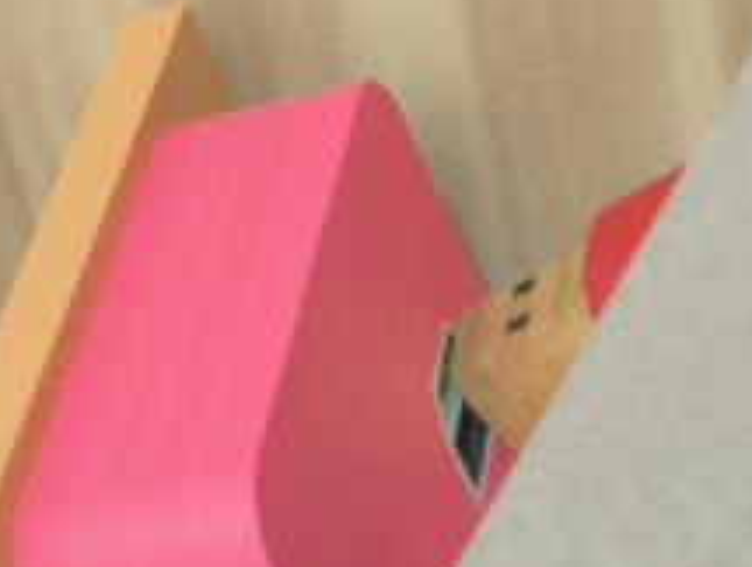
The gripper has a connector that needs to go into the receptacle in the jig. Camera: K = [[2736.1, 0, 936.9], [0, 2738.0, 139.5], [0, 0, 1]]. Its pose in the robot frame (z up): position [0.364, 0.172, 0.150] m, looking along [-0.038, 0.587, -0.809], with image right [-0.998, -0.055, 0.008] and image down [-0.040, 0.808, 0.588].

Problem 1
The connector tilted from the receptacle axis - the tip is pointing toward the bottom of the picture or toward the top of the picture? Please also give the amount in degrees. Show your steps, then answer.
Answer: Tip at (488, 377)
10 mm back along its center line: (610, 313)
If it were straight, that would be at (635, 346)
The difference has a component of 36.7 px toward the top of the picture
At about 15.79 px/mm, that's 36.7 / 15.79 = 2.3 mm
Its tail end leans asin(2.3 / 10) = 13° that way, so its tip points toward the bottom of the picture
So: 13 degrees down
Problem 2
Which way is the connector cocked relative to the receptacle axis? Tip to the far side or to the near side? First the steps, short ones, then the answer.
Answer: If it were straight, the connector would be seen about 72° from end-on
It's seen about 59° from end-on
Its tail end leans 72 - 59 = 13° to the near side, so its tip points to the far side
So: Far side
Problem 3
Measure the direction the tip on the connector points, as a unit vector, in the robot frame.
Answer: [0.80, 0.60, -0.03]
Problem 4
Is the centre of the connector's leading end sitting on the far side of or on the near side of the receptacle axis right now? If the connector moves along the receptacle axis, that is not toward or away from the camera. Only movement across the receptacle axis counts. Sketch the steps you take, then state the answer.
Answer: Tip at (488, 377), receptacle at (464, 404)
Gap along the axis ≈ 1.3 mm
Pushed straight in, it lands at (468, 381)
Its miss has a component of 8.8 px to the far side
Scale that way ≈ 5.16 px/mm
Offset = 8.8 / 5.16 = 1.7 mm
So: Far side
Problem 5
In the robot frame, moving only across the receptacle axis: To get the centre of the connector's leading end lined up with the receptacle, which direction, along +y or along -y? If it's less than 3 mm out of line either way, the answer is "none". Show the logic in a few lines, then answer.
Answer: Move toward the bottom of the picture ≈ 1.4 mm, along [-0.24, 0.75, 0.62]
Move to the far side ≈ -1.7 mm, along [-0.19, 0.59, -0.78]
y: 1.4 × 0.75 + -1.7 × 0.59 = 0.0 mm
So: none
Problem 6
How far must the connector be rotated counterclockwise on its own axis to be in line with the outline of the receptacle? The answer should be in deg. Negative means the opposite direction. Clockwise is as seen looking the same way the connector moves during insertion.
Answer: -1
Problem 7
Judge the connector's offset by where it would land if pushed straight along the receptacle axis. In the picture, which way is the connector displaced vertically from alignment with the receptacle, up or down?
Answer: Up
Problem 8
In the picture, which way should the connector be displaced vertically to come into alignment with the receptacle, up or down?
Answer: Down
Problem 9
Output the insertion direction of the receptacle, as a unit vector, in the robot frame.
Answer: [0.95, 0.31, 0.00]
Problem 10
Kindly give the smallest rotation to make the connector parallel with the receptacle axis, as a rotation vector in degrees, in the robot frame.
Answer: [1, -2, -19]
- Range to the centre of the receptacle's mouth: 17.8 cm
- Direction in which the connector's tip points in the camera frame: [-0.83, 0.43, 0.35]
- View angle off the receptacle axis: 71 degrees
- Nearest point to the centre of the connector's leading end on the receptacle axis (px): (483, 400)
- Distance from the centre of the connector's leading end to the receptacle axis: 2.2 mm
